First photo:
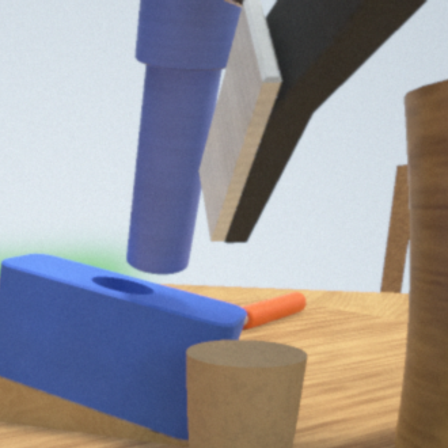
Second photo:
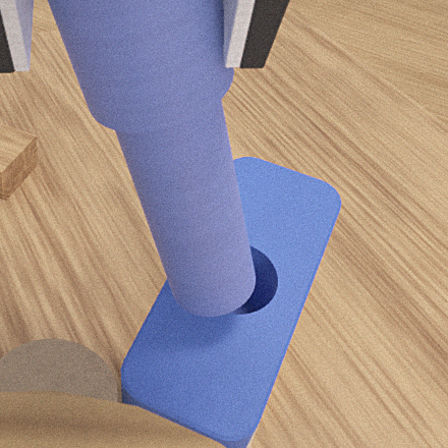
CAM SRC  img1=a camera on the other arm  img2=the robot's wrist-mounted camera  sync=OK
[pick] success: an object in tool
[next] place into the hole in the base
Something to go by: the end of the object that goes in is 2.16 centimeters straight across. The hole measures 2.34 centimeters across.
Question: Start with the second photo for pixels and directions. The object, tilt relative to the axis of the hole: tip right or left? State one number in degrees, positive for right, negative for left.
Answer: +16.6
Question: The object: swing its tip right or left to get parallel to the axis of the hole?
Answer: left
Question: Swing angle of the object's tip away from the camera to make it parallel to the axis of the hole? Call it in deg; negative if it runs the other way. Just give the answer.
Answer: +4.0
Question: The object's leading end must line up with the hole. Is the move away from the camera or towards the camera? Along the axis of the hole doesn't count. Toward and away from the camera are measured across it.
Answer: away
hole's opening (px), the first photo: (122, 285)
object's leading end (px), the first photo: (157, 260)
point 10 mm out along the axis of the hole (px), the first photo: (128, 257)
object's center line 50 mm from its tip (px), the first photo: (178, 102)
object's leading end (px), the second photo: (212, 281)
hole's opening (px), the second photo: (235, 277)
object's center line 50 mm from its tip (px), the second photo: (171, 130)
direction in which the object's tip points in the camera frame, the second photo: [0.26, 0.66, 0.71]
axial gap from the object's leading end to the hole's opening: 12 mm
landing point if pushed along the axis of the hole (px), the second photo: (208, 304)
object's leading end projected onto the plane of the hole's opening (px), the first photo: (149, 294)
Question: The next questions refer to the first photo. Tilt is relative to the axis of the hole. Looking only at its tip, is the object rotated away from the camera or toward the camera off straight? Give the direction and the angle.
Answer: Away from the camera, 16.1°
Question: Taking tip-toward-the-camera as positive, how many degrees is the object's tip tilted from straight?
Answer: -16.1 degrees
